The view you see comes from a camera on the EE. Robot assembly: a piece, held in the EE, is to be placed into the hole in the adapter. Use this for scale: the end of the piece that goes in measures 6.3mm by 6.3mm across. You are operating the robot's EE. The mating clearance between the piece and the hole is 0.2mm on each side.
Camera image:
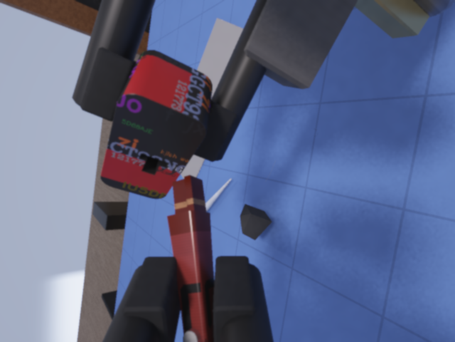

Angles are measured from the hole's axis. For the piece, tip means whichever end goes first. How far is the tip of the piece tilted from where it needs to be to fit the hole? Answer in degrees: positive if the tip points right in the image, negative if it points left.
-17°
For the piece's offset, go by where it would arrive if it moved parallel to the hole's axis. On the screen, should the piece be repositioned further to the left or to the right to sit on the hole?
It should be repositioned further to the left.
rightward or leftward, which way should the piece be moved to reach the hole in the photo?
leftward
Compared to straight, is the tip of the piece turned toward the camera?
Yes
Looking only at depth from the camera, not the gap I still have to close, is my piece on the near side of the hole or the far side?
It's on the far side.
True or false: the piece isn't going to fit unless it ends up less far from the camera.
True
